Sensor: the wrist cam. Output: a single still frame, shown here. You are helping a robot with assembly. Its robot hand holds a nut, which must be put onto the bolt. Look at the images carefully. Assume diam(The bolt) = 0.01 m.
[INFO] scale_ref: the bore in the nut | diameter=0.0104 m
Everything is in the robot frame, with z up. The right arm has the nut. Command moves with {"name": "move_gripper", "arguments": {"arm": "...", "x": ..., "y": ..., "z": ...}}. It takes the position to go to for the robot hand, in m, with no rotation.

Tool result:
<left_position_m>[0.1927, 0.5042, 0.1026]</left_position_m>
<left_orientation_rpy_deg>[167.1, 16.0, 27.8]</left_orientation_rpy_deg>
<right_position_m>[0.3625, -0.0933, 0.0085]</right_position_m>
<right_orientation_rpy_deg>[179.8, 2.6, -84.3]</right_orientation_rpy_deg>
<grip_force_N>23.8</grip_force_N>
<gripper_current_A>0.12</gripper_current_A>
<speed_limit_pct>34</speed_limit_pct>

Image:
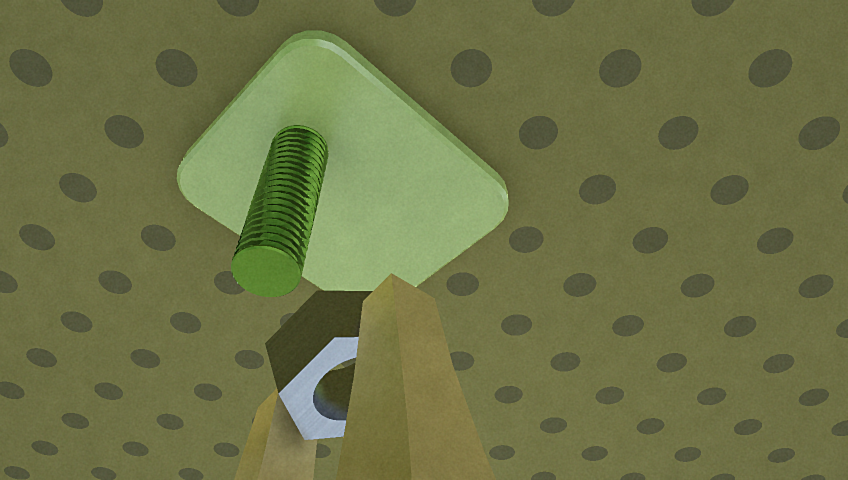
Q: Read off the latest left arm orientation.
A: [167.1, 16.0, 27.8]
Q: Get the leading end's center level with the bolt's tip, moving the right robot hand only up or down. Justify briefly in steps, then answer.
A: Now at [0.3625, -0.0933, 0.0085]
Move by [0.0000, 0.0000, -0.0116]
x: 0.3625 + 0.0000 = 0.3625
y: -0.0933 + 0.0000 = -0.0933
z: 0.0085 - 0.0116 = -0.0031
Answer: {"name": "move_gripper", "arguments": {"arm": "right", "x": 0.3625, "y": -0.0933, "z": -0.0031}}
